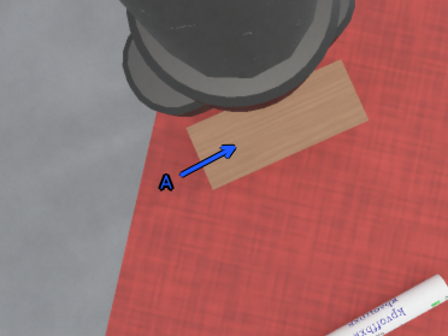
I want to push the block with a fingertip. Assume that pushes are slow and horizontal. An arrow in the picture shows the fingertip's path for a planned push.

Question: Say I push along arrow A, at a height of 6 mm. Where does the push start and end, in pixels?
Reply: From [181, 174] to [233, 147]

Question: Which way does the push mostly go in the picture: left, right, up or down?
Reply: right

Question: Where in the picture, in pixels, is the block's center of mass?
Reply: [276, 124]

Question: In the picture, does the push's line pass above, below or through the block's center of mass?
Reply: Through it

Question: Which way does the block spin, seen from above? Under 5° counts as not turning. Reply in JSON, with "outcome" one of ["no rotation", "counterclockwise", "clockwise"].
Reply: {"outcome": "no rotation"}
